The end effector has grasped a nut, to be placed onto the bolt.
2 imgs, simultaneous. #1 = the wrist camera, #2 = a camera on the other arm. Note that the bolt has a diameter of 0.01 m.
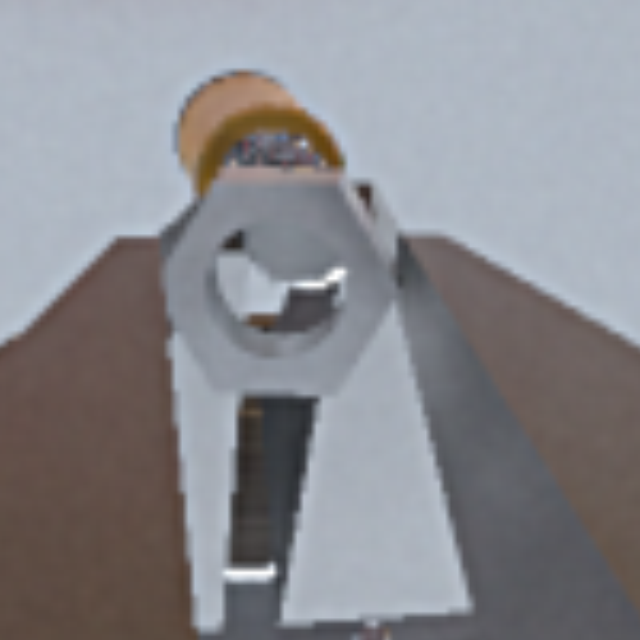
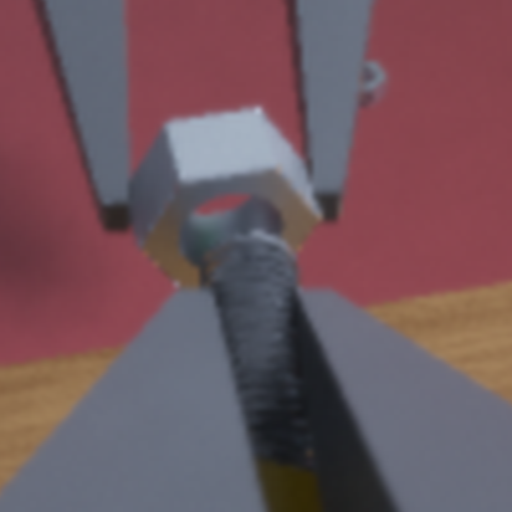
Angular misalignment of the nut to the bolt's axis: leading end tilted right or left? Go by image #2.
Right
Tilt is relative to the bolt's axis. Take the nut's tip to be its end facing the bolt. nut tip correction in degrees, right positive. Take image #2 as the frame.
-9
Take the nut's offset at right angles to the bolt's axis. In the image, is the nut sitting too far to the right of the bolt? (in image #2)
No
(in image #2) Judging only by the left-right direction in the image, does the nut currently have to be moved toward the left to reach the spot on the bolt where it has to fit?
No
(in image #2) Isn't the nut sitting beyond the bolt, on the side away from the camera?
No
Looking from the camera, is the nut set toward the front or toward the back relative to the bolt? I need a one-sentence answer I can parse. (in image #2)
It is set toward the front.
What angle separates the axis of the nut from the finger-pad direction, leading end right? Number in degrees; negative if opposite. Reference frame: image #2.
8
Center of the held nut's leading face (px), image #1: (283, 269)
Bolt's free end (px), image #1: (302, 228)
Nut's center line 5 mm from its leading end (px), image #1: (279, 281)
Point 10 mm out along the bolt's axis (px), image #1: (316, 247)
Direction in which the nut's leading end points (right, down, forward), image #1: [0.13, -0.21, 0.97]
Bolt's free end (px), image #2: (248, 266)
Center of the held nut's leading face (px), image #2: (230, 233)
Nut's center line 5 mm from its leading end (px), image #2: (220, 199)
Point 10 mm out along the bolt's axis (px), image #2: (243, 197)
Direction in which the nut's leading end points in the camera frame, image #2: [0.16, 0.72, -0.68]
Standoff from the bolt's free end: 0.16 cm
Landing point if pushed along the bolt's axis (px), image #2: (231, 245)
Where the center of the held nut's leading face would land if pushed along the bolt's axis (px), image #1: (281, 266)
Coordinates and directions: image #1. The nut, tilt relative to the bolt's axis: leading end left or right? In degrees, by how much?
Right, 9°
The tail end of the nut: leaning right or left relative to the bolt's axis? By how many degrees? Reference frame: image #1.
Left, 9°
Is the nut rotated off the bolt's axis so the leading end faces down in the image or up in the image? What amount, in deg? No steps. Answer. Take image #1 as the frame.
Up, 1°
